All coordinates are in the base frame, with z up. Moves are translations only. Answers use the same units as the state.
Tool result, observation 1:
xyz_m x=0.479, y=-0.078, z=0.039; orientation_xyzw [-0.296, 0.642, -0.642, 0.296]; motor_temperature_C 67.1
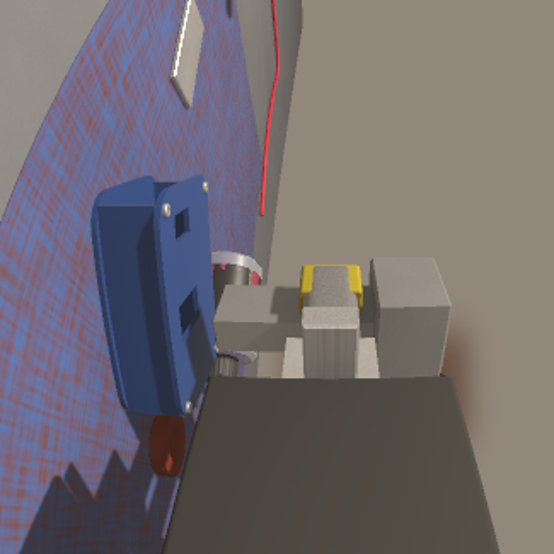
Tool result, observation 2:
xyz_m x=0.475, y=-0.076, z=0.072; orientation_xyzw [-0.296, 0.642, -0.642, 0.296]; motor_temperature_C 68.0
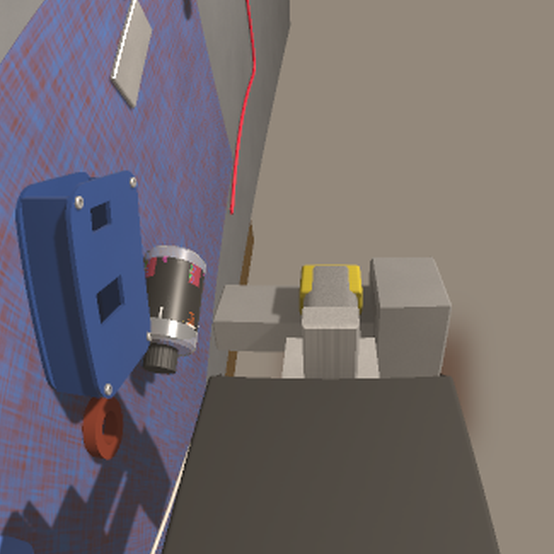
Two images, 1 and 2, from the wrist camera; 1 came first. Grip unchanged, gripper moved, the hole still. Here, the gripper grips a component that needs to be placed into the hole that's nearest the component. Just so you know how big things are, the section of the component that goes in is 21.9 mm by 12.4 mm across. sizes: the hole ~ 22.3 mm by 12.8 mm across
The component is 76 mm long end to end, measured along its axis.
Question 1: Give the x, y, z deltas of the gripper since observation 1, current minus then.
x=-0.004, y=0.002, z=0.033
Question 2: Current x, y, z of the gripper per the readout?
x=0.475, y=-0.076, z=0.072
